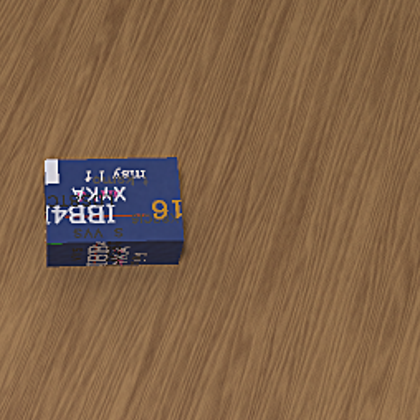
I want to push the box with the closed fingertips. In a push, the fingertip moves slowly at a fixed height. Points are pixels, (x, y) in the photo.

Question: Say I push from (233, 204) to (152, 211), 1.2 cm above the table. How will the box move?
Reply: It slides along with almost no turn.
